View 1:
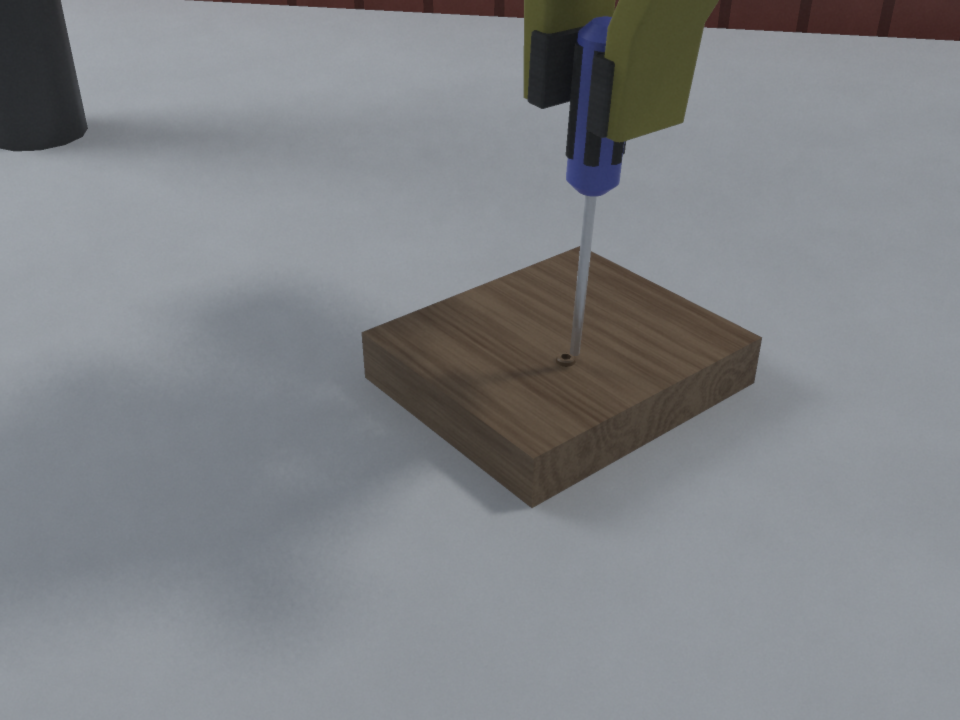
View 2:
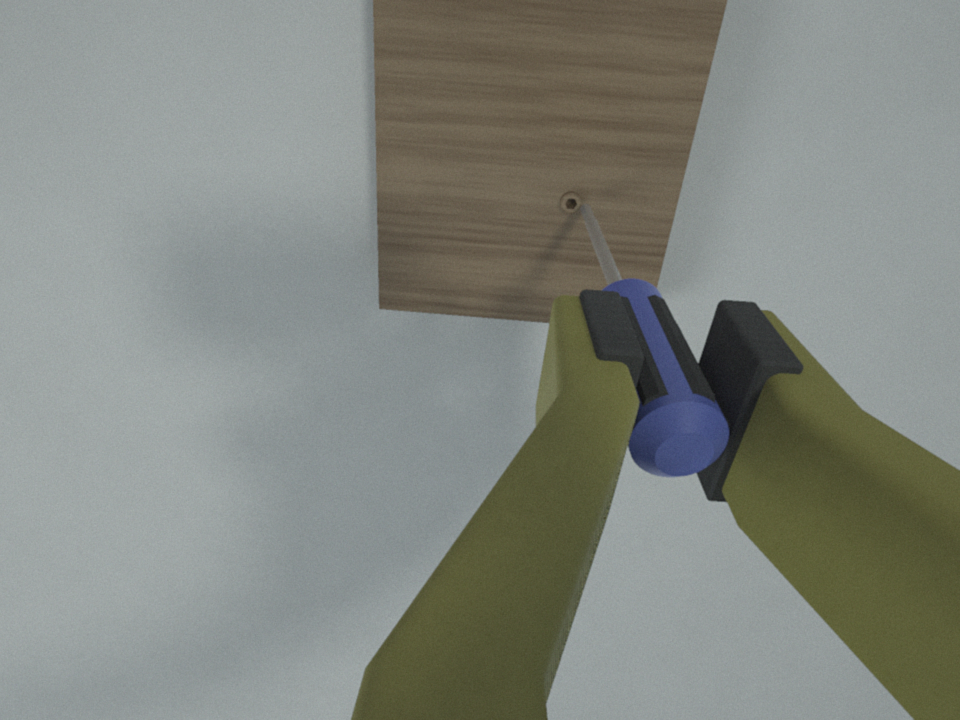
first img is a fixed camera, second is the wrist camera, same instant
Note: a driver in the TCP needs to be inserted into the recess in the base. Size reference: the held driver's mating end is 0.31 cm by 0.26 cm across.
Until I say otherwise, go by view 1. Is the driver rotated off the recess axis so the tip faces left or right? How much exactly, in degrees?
left, 2.1°
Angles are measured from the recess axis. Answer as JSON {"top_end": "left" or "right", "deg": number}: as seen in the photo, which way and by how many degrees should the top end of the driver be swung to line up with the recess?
{"top_end": "left", "deg": 2.1}
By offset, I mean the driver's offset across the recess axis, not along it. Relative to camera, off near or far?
Near
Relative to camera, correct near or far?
Far
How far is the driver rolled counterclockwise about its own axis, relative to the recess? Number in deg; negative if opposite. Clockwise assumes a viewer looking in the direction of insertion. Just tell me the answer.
-1.0
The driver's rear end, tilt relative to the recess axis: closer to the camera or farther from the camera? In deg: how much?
closer, 2.1°
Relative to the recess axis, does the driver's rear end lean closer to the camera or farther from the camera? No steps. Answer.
closer
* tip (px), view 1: [574, 353]
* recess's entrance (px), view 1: [565, 356]
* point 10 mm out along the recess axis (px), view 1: [567, 328]
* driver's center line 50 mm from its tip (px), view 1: [590, 199]
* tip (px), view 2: [585, 208]
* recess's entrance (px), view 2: [571, 203]
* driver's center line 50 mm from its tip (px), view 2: [620, 297]
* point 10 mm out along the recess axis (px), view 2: [573, 217]
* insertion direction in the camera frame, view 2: [0.05, -0.55, 0.84]
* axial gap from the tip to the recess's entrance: 2.8 mm
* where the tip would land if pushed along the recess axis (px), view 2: [584, 204]
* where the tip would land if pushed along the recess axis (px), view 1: [574, 361]
